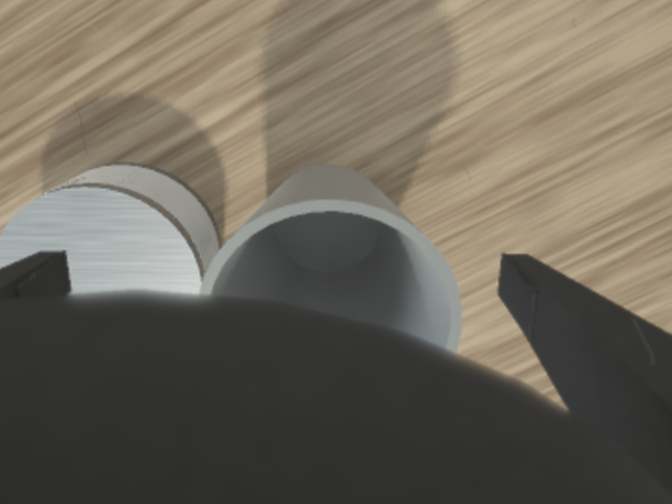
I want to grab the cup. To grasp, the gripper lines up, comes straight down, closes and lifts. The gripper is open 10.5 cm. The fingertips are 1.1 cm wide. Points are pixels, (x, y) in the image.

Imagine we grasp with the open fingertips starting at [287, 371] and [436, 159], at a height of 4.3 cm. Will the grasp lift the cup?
Yes.
